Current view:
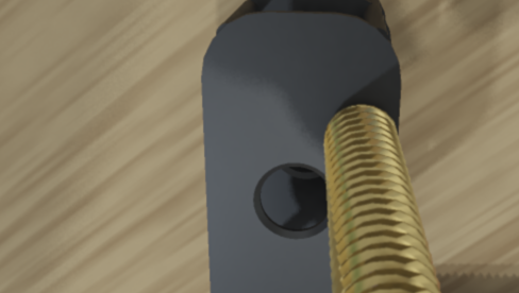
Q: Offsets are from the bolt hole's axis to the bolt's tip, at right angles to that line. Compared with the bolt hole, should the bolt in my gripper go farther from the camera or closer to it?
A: It should go farther from the camera.
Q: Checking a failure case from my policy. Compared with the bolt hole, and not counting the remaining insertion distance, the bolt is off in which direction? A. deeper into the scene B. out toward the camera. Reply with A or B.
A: B
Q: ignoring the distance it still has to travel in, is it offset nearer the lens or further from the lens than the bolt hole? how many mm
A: nearer the lens, 17.8 mm
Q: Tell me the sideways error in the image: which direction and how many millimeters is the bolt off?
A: Right, 12.9 mm
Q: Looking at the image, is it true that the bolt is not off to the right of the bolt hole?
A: No
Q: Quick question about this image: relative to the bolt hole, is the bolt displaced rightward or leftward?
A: It's displaced rightward.
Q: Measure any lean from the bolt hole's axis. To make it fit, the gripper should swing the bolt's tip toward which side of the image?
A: Right
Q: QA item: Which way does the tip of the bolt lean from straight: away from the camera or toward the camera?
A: The tip leans 6.7° toward the camera.
